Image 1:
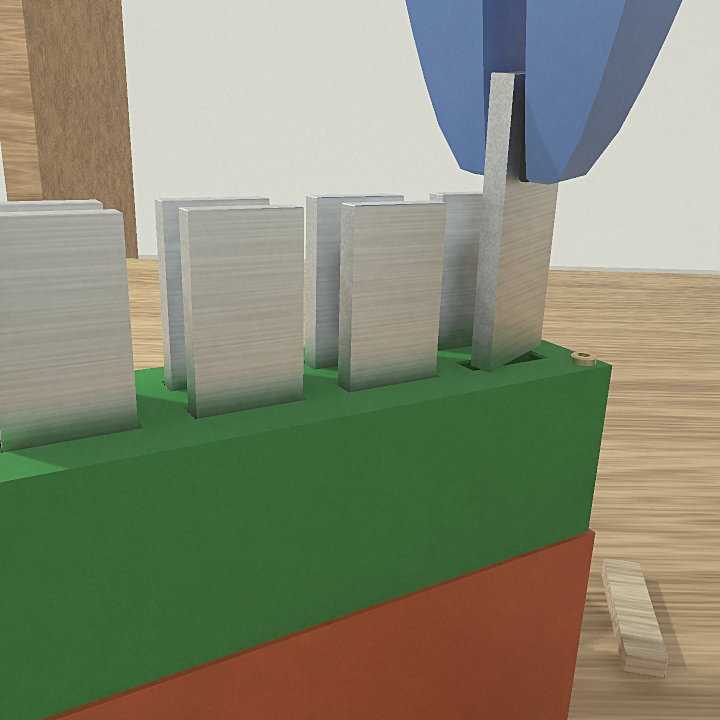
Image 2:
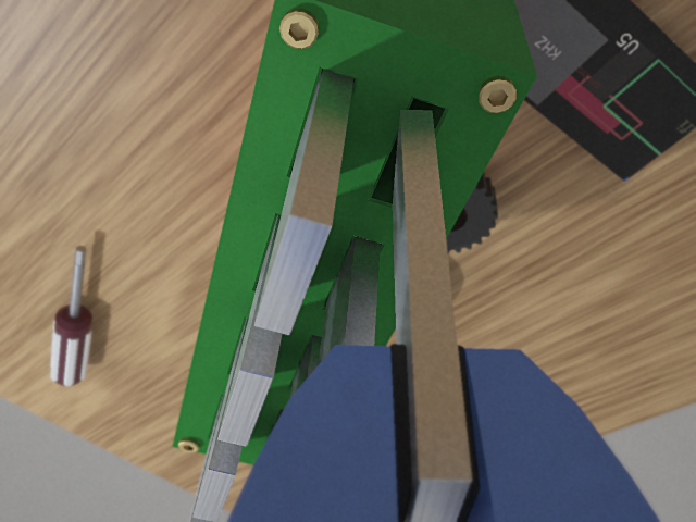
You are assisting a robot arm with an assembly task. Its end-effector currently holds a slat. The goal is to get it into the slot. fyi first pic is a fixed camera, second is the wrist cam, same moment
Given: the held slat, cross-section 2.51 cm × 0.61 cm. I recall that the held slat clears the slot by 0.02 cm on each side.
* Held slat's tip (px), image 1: (506, 355)
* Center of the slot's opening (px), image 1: (502, 360)
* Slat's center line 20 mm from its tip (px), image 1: (513, 285)
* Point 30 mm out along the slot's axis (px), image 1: (513, 251)
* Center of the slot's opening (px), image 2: (405, 157)
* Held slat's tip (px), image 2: (410, 160)
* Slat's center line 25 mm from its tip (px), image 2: (416, 251)
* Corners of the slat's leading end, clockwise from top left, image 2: (400, 109), (432, 109), (420, 205), (392, 205)
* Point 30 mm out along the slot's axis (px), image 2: (404, 254)
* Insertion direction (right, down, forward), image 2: [0.08, -0.68, 0.73]
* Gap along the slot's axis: 0.002 m
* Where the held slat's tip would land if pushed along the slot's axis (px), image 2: (410, 156)
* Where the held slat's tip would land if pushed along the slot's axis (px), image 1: (506, 360)
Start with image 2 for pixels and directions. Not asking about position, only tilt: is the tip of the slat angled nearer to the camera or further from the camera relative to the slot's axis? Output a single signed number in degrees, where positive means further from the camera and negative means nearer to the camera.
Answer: -6
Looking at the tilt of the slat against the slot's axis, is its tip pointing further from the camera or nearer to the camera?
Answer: Nearer
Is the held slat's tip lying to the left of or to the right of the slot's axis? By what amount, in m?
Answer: 0.001 m right
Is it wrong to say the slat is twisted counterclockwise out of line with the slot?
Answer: No
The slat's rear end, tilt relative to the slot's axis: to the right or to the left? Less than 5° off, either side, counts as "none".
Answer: none
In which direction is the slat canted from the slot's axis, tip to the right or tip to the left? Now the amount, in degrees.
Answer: 3° left
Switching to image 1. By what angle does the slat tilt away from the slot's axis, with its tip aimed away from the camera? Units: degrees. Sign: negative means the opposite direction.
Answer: 6
